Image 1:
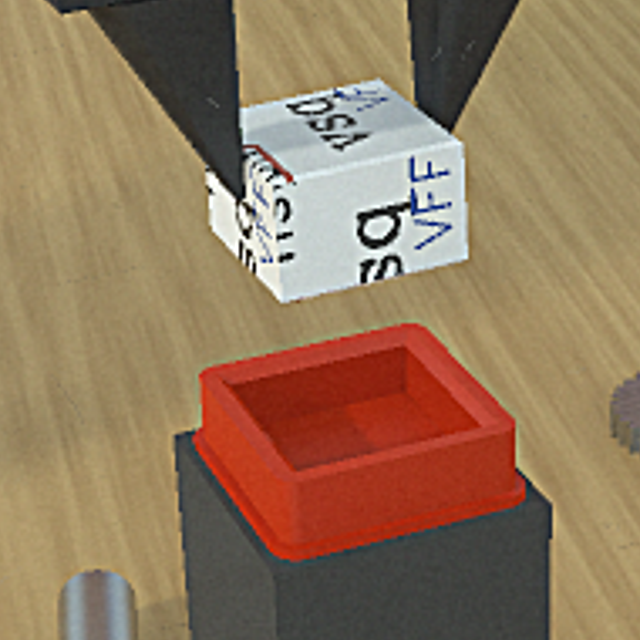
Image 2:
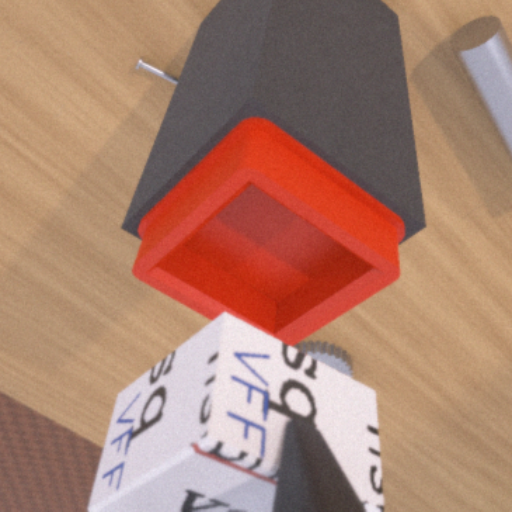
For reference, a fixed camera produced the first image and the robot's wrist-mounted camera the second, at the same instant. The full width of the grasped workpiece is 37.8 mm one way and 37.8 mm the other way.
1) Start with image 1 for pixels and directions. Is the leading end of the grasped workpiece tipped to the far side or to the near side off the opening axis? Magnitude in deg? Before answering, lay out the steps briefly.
If it were straight, the grasped workpiece would be seen about 64° from end-on
It's seen about 66° from end-on
Its back end leans 66 - 64 = 2° to the far side, so its leading end points to the near side
Final answer: Near side, 2°
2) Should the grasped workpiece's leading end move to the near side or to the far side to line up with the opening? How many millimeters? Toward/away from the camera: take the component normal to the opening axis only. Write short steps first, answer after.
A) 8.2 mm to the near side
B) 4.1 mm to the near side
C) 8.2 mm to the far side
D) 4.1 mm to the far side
Image 1: leading end at x=337, y=247, opening at x=354, y=398
Image 2: leading end at x=244, y=389, opening at x=263, y=273
Let g be the gap along the axis, d the offset away from image 1's camera, and s the offset to the right in image 1
s ≈ -2.1 mm
In image 1 it looks 29.1 mm out along the axis: 0.87 g + 0.49 d = 29.1
In image 2 it looks -0.6 mm across the axis (right is positive): 0.57 d - 0.82 s = -0.6
Solving: g = 35.7 mm, d = -4.1 mm
Final answer: D
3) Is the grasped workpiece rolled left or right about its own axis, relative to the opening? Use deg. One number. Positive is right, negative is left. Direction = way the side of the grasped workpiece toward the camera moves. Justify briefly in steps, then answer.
Across its leading end, its midline runs from x=250, y=268 to x=422, y=228
Matched to the opening, that would run from x=249, y=267 to x=423, y=228
So it's rolled about 1° right
Final answer: 1
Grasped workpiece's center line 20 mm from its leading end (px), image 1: x=330, y=150
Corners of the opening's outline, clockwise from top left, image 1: x=228, y=376, x=405, y=336, x=484, y=421, x=298, y=465
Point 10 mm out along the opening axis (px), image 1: x=352, y=354
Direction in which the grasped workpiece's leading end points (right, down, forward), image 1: [0.06, 0.85, 0.53]
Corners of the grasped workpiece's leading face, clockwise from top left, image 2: x=124, y=390, x=226, y=312, x=369, y=387, x=259, y=448
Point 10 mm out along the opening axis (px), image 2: x=259, y=304
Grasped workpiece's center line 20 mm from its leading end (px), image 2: x=235, y=488
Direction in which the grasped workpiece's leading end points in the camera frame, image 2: [0.04, -0.65, 0.76]
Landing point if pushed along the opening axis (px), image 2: x=262, y=260
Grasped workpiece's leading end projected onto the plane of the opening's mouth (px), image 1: x=344, y=408
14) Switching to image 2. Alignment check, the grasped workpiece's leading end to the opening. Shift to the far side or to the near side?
Far side
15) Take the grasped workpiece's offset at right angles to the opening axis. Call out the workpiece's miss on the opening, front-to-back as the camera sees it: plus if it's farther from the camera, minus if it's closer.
-4.6 mm
